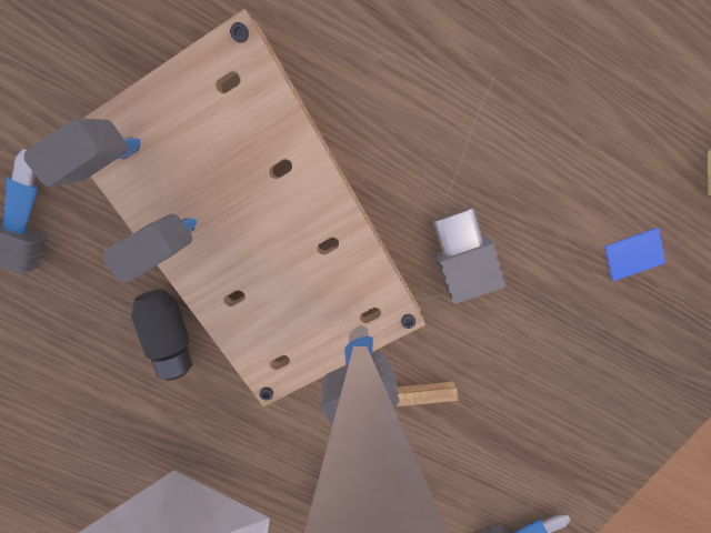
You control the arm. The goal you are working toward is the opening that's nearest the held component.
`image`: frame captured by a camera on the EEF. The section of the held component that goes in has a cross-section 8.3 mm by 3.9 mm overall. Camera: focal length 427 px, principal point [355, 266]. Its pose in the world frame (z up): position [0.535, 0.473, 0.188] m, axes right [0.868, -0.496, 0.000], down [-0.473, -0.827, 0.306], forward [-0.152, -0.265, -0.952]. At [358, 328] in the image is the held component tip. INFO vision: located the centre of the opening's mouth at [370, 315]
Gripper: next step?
Turn the held component 3 degrees anticlockwise, as seen from its tail end. Shift the held component 5.2 mm to the right and 2.4 mm nearer to the camera. Then guide it straight in.
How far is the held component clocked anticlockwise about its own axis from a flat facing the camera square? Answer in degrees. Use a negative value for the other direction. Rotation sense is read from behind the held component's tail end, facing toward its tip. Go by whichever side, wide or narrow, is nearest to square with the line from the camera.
26
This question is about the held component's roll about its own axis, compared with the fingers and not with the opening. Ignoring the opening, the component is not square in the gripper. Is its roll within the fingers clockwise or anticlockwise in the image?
Anticlockwise
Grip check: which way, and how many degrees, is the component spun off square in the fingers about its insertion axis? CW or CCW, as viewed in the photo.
CCW 30°
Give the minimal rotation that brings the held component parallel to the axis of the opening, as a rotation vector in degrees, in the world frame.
[0, 0, 0]
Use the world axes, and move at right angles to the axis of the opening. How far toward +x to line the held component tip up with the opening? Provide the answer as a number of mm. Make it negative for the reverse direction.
5.7
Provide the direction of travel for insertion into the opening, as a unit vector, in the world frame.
[0.00, 0.00, -1.00]
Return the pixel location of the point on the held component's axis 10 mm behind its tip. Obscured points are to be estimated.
[358, 339]
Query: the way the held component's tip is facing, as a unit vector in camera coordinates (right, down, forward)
[0.00, -0.31, 0.95]
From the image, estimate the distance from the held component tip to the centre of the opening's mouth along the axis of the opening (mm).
6.5
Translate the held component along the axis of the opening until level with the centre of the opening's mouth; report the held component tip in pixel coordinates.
[358, 321]
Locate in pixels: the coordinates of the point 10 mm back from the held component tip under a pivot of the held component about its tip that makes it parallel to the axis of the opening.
[358, 339]
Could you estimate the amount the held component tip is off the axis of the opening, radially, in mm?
5.7
